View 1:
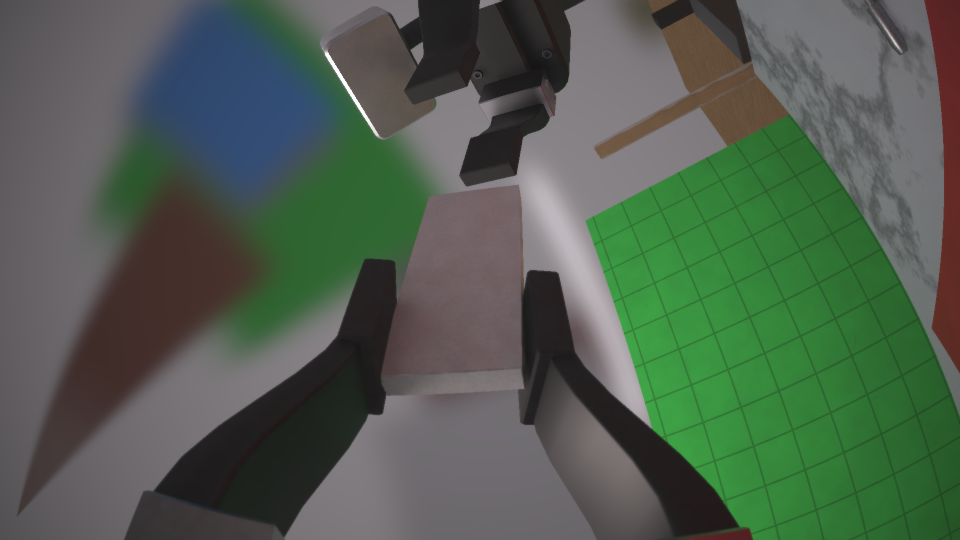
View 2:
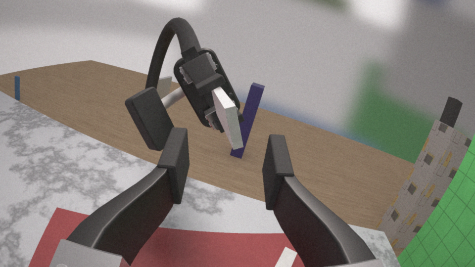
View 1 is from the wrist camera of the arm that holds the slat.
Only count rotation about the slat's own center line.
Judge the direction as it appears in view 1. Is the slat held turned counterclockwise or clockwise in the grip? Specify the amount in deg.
Counterclockwise, 14.6°
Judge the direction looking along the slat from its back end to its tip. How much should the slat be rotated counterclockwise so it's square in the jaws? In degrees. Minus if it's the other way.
-14.6
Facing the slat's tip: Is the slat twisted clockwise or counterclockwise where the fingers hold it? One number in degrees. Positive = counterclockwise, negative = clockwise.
-14.6
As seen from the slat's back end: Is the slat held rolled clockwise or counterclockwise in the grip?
Counterclockwise
